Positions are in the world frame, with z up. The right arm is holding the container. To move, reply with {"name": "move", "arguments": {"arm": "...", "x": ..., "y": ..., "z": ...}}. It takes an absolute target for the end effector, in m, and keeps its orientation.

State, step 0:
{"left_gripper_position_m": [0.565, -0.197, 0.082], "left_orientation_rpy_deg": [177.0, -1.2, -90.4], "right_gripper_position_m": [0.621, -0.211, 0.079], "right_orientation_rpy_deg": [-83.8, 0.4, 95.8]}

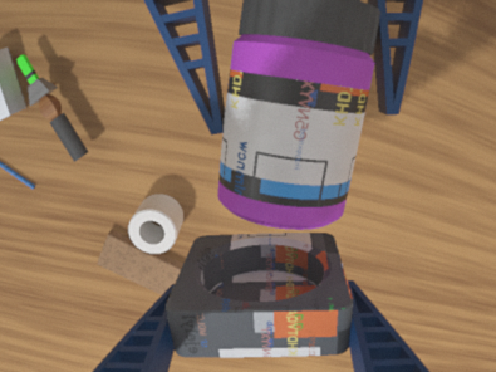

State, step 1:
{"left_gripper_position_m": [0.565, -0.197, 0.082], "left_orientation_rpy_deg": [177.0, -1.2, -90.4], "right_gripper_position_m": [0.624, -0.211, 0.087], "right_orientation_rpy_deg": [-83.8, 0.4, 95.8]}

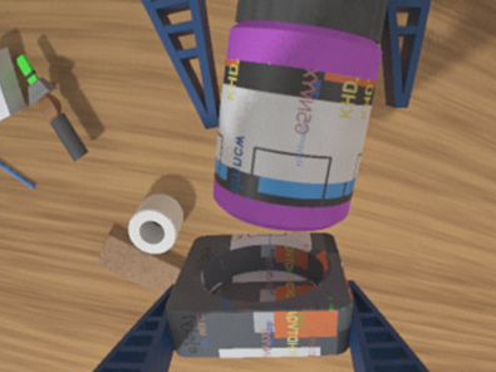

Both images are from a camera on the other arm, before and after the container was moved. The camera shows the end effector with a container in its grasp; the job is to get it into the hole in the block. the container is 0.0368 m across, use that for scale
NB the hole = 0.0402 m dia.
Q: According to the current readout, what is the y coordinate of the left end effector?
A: -0.197 m

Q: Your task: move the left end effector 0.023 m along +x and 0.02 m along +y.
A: {"name": "move", "arguments": {"arm": "left", "x": 0.588, "y": -0.177, "z": 0.082}}

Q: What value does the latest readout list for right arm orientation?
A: [-83.8, 0.4, 95.8]
